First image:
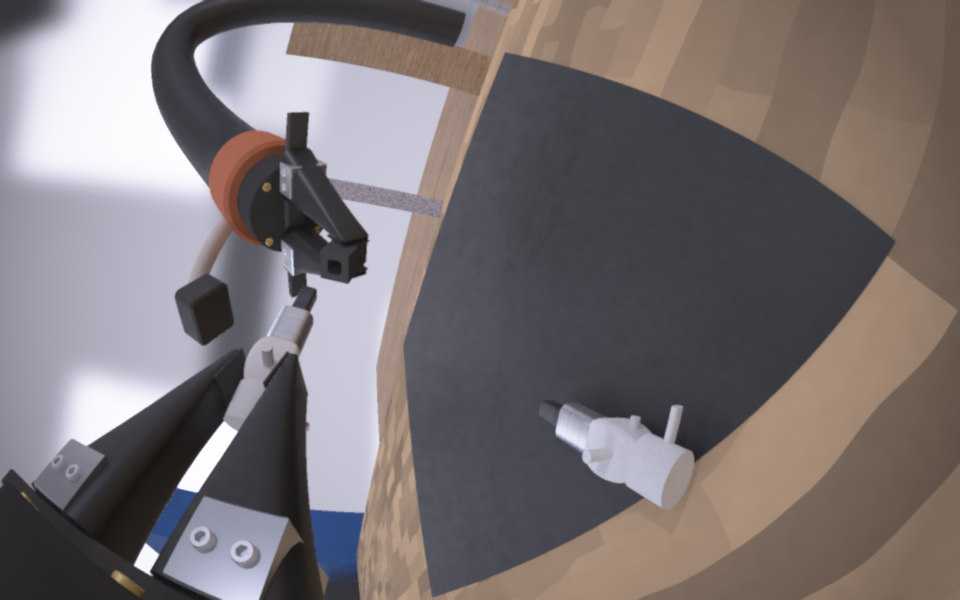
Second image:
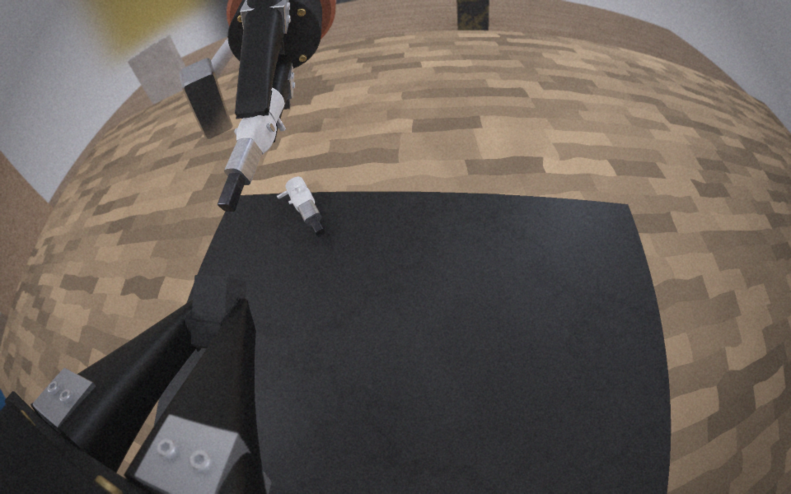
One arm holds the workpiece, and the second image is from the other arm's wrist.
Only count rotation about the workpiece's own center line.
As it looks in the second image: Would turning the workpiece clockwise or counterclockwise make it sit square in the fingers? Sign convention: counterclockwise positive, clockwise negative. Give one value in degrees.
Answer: -18
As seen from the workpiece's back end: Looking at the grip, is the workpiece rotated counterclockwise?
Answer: no
